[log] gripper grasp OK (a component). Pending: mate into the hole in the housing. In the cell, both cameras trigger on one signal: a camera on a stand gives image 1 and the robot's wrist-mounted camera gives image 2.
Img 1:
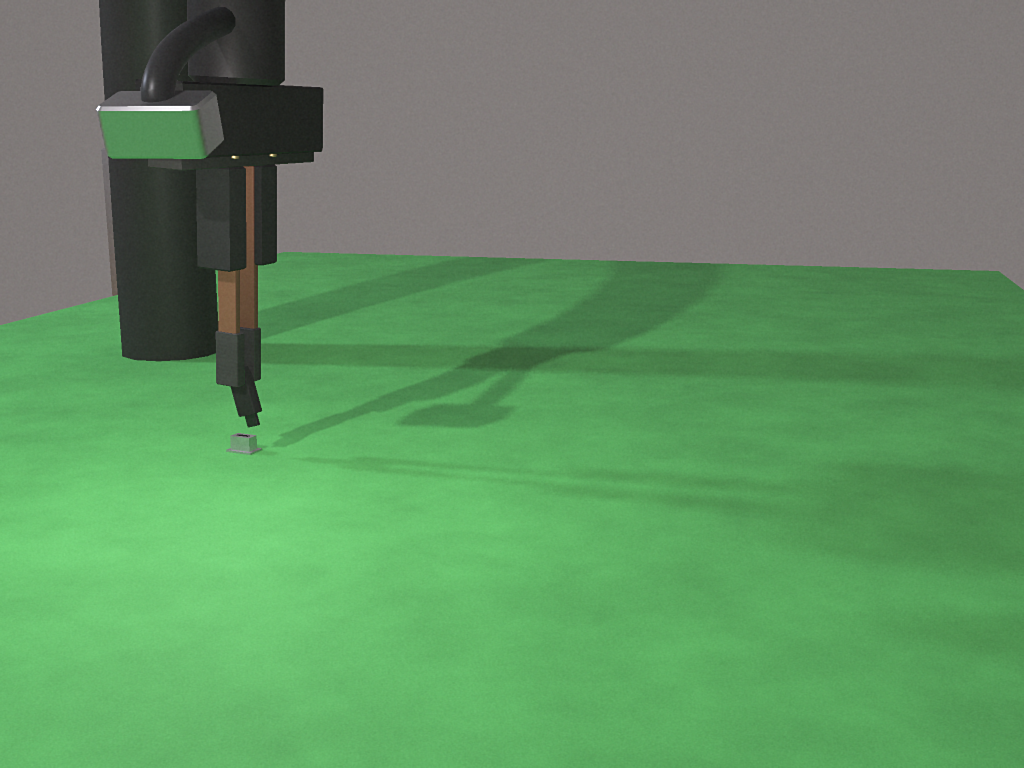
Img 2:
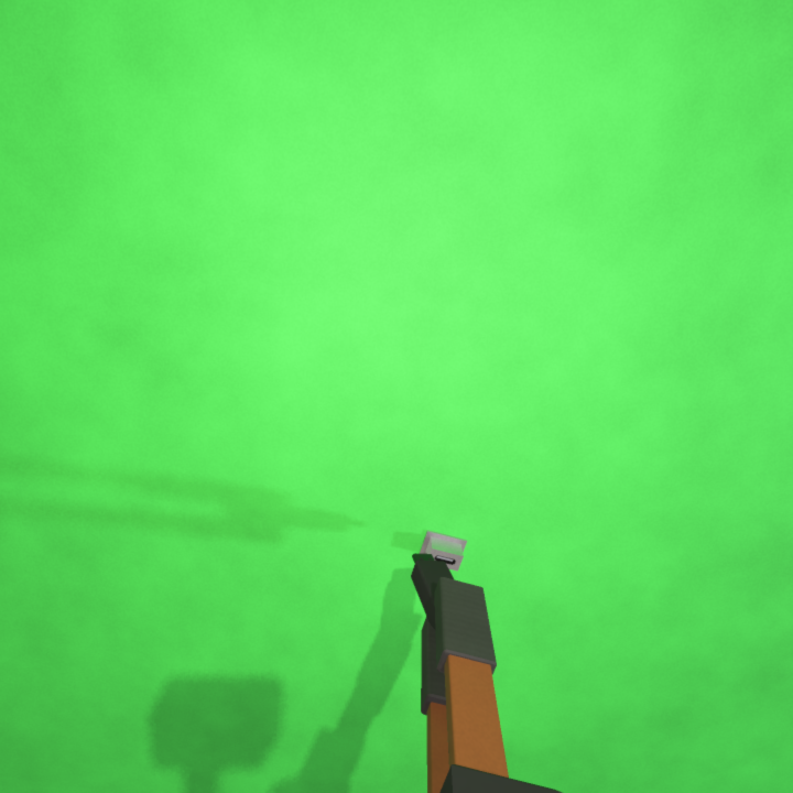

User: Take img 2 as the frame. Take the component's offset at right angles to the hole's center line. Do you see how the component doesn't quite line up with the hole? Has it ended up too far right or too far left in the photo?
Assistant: It's ended up too far left.

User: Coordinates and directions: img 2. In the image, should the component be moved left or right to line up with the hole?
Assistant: Right

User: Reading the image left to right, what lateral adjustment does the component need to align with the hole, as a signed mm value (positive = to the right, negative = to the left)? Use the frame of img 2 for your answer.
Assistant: +9 mm

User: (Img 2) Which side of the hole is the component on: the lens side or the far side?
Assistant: the lens side

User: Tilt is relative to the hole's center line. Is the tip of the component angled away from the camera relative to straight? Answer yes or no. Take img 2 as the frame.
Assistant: no

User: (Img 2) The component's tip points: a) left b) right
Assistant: a

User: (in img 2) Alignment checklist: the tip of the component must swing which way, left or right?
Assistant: right

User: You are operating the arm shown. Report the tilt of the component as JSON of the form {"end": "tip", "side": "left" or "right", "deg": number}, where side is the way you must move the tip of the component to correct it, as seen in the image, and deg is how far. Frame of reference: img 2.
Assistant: {"end": "tip", "side": "right", "deg": 14}
